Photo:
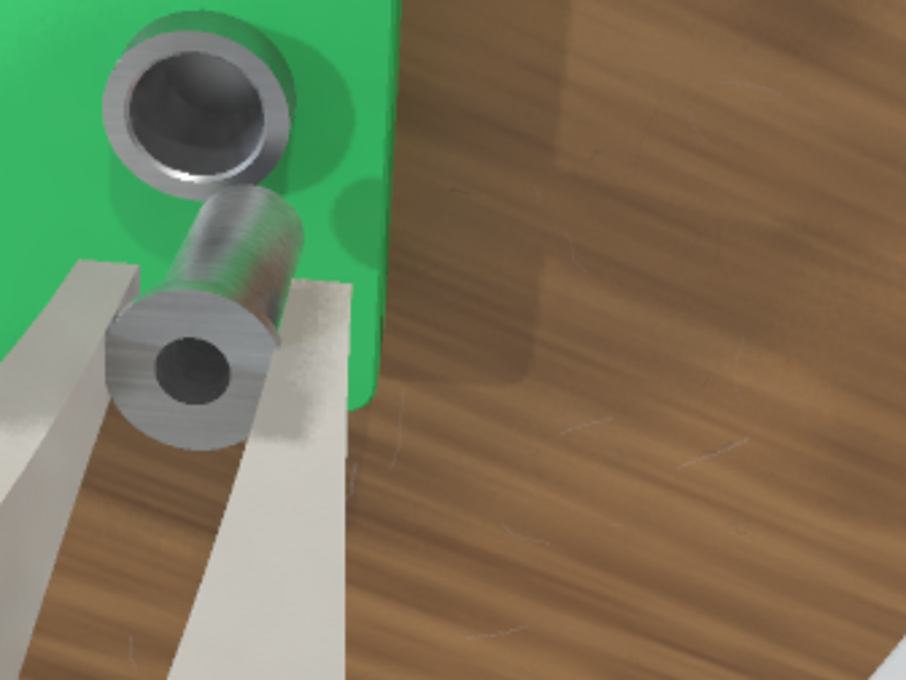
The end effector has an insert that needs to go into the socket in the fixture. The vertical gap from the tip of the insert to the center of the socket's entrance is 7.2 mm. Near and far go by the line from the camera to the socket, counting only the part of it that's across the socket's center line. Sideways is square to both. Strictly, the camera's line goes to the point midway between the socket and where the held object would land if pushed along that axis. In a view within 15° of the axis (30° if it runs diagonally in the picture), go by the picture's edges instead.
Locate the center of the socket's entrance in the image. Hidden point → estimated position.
(195, 118)
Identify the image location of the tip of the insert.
(249, 236)
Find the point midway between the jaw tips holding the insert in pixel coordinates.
(216, 296)
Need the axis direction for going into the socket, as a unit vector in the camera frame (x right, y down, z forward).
[0.04, -0.44, 0.90]
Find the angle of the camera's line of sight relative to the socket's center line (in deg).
27.8 deg
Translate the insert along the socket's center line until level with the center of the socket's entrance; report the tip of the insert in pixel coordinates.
(257, 207)
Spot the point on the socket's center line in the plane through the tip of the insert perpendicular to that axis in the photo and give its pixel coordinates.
(184, 144)
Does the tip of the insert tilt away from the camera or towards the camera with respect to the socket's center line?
away
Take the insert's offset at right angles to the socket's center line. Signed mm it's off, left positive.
-10.8 mm
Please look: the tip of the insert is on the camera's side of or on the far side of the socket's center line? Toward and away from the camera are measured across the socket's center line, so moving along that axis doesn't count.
far side
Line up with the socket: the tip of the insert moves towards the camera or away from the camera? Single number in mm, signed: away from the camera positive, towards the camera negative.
-9.0
